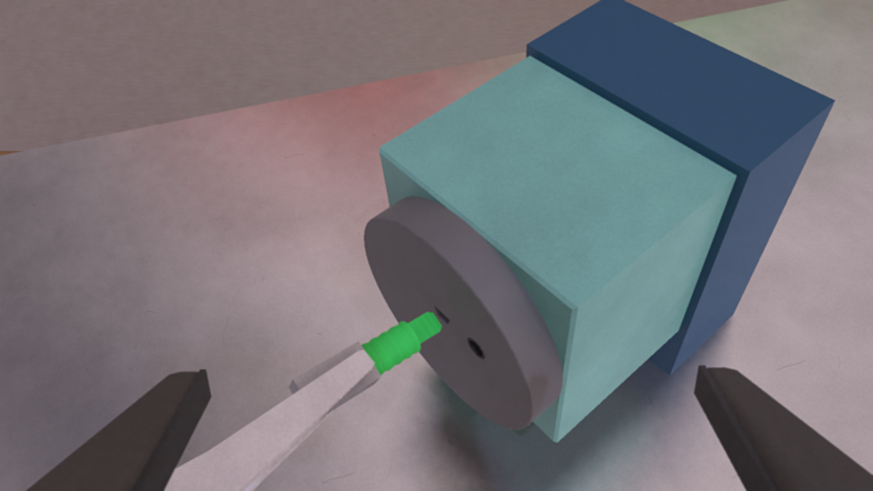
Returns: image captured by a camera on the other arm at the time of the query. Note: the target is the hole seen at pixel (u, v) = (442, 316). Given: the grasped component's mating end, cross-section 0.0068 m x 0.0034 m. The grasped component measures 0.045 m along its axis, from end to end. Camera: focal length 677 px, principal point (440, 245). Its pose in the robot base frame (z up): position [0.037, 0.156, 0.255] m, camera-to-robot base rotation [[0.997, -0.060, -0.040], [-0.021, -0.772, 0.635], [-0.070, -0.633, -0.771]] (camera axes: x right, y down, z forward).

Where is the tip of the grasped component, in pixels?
(436, 320)

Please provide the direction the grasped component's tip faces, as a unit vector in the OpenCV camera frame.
[0.76, -0.41, 0.50]

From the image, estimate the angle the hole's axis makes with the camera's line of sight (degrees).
71.7

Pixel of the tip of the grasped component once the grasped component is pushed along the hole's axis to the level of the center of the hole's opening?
(449, 311)

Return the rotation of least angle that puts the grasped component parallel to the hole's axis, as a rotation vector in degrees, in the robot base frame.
[7, -8, 0]

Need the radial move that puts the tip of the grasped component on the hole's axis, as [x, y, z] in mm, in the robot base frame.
[-2.5, 3.1, -7.3]

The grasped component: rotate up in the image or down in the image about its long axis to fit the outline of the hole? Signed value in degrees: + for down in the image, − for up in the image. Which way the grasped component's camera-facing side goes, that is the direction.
-23.9

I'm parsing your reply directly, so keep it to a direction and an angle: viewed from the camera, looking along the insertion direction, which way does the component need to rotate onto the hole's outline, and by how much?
counterclockwise 23.9°

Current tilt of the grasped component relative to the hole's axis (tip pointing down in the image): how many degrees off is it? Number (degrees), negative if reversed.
5.3

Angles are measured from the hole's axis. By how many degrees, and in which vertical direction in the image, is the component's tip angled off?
5.3° down

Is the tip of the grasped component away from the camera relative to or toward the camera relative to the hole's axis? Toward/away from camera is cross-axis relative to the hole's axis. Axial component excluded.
Toward

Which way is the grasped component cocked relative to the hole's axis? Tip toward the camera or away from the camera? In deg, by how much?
9.0° away
